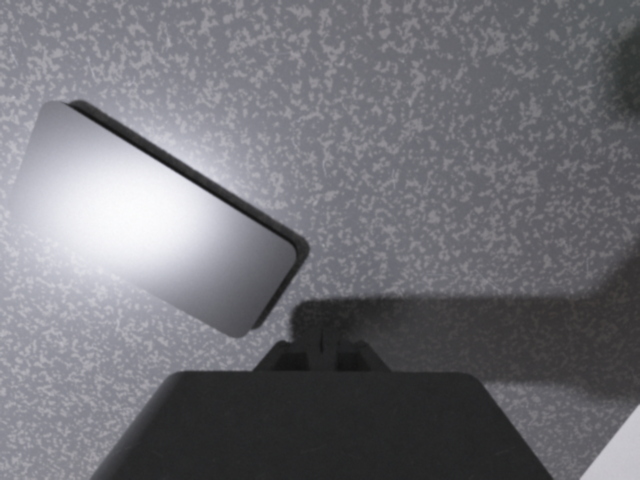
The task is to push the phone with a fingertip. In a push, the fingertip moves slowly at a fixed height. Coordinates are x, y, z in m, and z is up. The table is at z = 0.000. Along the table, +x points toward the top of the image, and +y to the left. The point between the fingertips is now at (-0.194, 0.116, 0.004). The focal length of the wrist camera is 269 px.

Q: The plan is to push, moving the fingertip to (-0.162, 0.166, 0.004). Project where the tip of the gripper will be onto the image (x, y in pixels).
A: (231, 293)

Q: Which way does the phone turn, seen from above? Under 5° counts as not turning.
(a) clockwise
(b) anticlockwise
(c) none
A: c

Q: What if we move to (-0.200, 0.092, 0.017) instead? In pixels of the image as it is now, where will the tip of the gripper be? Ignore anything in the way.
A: (366, 367)

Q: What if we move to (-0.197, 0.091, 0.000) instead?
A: (362, 343)
